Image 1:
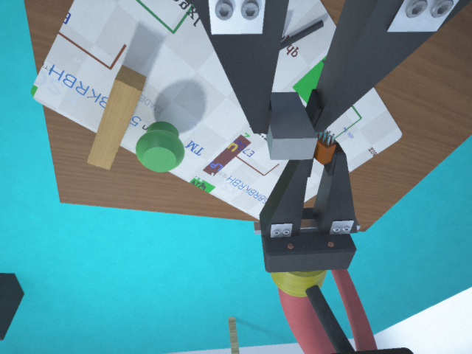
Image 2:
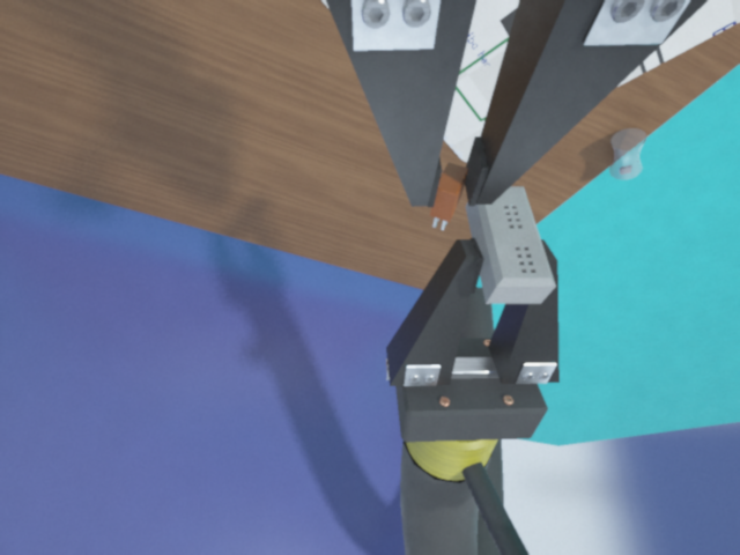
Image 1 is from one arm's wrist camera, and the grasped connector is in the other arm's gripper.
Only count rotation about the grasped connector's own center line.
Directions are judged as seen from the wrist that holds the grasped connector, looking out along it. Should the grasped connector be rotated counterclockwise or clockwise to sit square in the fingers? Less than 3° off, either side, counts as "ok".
counterclockwise
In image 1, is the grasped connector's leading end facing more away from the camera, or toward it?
toward
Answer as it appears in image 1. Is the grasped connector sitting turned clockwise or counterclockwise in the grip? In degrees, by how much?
26° counterclockwise
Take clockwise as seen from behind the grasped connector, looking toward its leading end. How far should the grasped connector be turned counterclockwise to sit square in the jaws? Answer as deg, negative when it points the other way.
26
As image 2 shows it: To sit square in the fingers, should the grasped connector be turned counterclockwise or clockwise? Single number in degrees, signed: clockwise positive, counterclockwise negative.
-26
